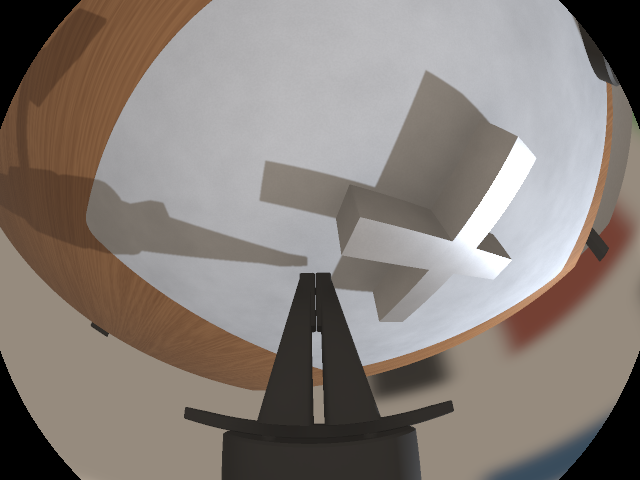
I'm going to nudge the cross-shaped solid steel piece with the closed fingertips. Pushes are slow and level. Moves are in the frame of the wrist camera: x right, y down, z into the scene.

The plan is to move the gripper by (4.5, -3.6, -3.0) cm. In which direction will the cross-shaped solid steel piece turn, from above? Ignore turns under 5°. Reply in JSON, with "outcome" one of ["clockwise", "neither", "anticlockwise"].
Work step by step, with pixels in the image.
The push goes from (315, 276) to (406, 213).
In the image, it goes mostly right.
The center of mass is at (443, 242). Projected to the push's height, it's at (440, 237).
The push's line passes above the center of mass.
Pushing right, above the center of mass, turns it clockwise.
Answer: {"outcome": "clockwise"}
